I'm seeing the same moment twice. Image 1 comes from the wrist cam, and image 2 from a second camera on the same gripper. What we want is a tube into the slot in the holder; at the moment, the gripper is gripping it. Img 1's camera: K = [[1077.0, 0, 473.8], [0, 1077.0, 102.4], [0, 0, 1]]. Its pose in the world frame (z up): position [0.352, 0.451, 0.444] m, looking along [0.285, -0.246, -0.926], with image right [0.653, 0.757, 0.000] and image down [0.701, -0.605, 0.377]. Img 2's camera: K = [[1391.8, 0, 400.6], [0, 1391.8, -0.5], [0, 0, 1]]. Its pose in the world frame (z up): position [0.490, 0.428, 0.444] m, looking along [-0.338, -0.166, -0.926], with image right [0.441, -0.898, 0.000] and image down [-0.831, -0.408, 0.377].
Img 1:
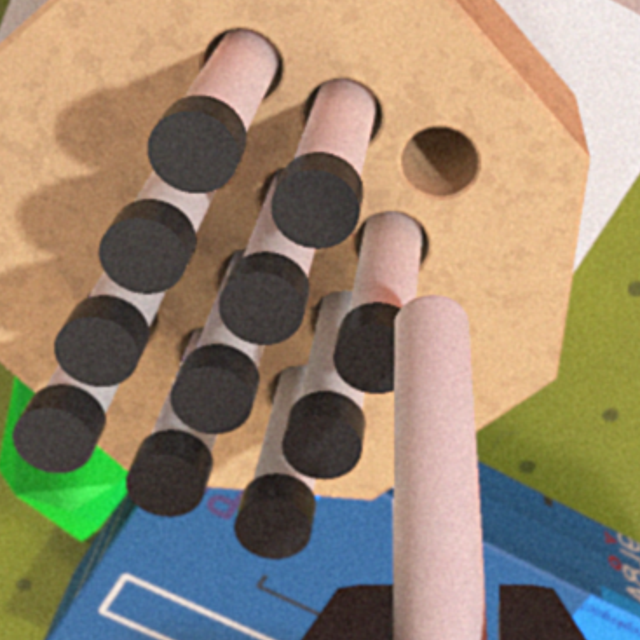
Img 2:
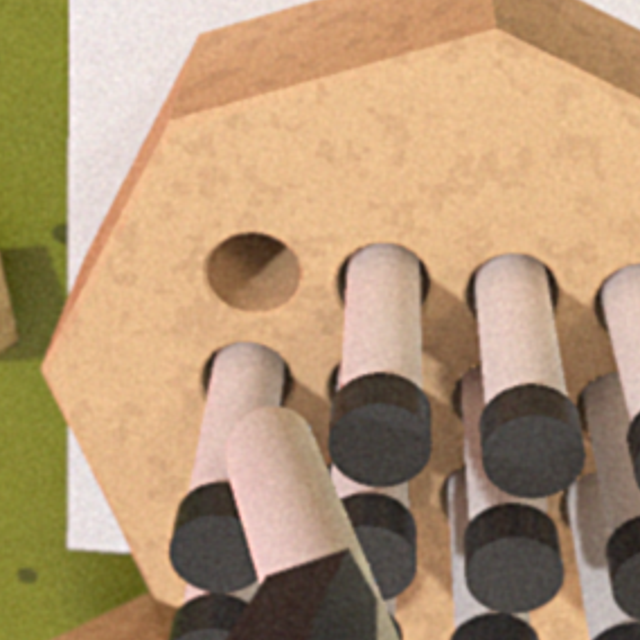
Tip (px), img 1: (431, 316)
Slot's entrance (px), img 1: (439, 163)
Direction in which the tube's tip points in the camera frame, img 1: [-0.05, -0.65, 0.76]
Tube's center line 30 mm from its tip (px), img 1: (437, 561)
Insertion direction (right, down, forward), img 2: [0.00, -0.38, 0.93]
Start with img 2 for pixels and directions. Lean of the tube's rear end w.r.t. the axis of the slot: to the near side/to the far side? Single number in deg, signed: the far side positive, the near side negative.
-12.5
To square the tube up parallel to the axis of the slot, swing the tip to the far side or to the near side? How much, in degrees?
Near side, 12.5°
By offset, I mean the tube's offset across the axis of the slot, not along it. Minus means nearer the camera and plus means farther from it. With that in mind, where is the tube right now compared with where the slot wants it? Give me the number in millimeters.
-2.6 mm
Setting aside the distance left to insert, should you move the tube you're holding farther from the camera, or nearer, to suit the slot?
Farther
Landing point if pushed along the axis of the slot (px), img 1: (439, 193)
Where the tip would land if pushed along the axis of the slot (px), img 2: (291, 261)
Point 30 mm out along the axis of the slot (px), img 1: (432, 271)
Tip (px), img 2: (267, 443)
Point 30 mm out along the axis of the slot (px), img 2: (223, 445)
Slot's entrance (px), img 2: (253, 275)
